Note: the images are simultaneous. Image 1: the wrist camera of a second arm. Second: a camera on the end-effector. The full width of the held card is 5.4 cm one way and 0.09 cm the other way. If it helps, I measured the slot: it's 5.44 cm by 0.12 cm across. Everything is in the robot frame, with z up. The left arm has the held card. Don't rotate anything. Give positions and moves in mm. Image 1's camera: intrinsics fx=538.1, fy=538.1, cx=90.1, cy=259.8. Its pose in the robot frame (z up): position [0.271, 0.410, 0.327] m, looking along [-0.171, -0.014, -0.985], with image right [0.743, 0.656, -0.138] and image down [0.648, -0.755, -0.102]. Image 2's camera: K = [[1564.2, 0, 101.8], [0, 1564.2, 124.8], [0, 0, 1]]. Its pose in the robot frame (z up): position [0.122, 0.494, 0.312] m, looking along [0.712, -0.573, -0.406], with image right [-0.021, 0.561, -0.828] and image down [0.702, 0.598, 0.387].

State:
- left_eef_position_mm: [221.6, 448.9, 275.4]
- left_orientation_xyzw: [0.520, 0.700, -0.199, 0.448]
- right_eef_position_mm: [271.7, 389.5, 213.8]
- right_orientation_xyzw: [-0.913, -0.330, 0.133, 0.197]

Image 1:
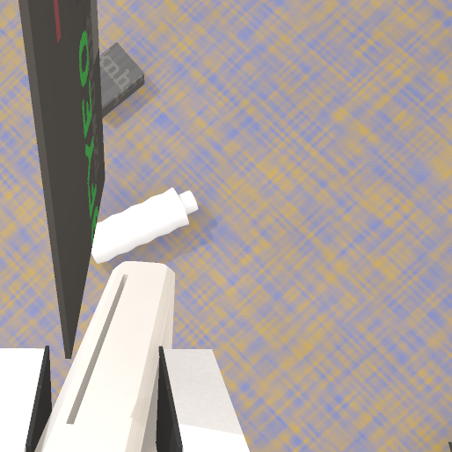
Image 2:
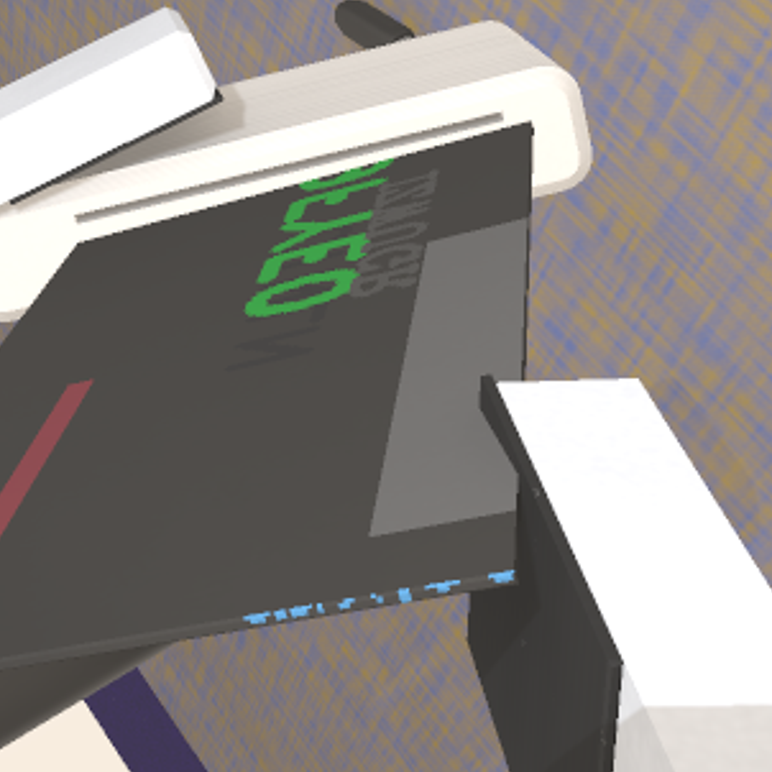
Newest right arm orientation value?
[-0.913, -0.330, 0.133, 0.197]
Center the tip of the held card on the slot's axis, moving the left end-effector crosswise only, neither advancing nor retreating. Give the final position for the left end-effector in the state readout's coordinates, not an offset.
[223.7, 450.4, 275.7]
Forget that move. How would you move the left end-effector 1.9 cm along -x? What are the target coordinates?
[202.6, 448.9, 275.4]
